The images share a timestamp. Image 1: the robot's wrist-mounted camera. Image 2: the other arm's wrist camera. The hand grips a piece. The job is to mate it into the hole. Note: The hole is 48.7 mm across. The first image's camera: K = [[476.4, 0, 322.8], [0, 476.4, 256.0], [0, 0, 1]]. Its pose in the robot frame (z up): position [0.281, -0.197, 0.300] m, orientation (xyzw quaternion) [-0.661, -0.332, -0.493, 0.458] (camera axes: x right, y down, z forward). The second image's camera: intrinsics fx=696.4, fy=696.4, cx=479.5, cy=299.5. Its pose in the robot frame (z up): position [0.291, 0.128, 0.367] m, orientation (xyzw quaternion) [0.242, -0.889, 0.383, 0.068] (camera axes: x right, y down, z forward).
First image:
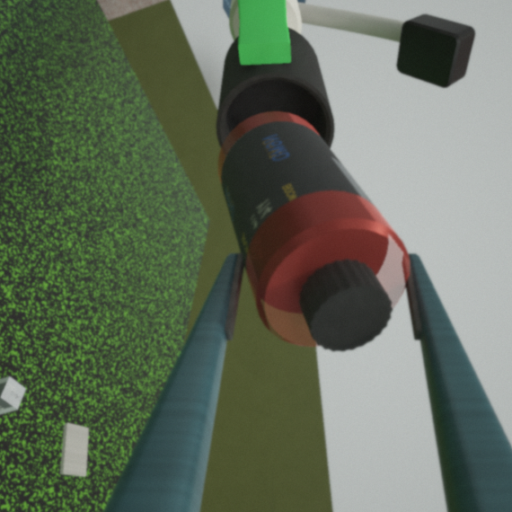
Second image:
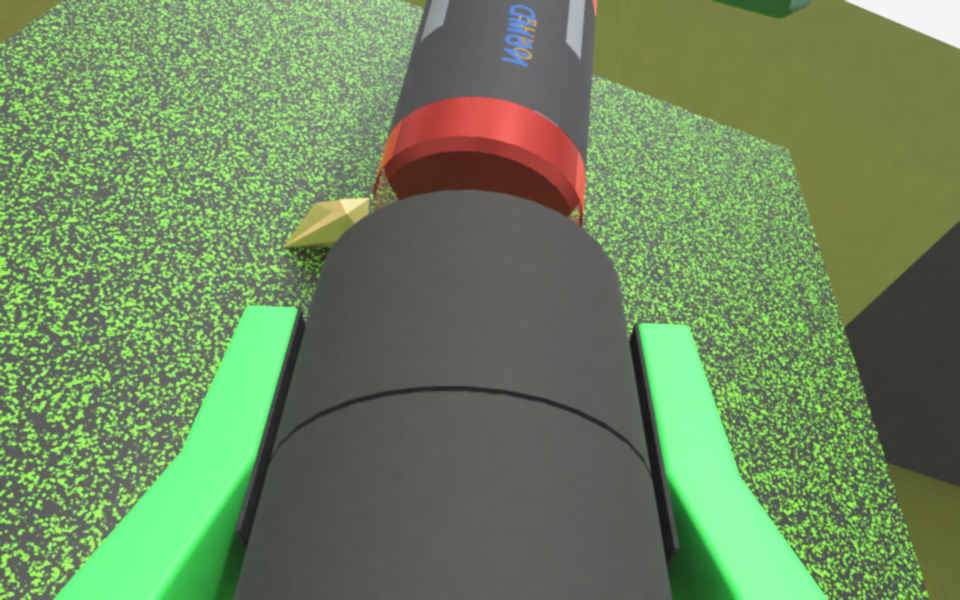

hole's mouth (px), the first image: (276, 131)
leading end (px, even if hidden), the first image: (272, 163)
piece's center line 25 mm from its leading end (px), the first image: (285, 190)
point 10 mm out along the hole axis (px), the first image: (276, 142)
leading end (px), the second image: (475, 221)
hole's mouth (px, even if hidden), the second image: (468, 311)
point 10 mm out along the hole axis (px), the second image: (470, 274)
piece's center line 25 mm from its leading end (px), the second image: (489, 141)
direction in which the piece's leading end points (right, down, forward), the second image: [-0.13, 0.83, -0.54]
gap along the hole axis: 30 mm
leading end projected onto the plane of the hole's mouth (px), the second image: (471, 321)
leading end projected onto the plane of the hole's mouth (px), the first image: (270, 131)
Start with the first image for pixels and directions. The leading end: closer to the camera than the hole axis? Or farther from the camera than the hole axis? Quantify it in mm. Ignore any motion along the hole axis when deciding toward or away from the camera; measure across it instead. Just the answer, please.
1 mm closer
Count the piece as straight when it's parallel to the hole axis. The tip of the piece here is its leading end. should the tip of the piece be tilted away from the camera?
no
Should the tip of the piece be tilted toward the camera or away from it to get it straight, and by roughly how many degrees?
Toward the camera, 6°
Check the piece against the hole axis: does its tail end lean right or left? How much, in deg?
11° right
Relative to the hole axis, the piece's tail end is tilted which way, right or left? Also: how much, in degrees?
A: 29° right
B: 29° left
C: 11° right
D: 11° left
C
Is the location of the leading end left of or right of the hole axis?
left
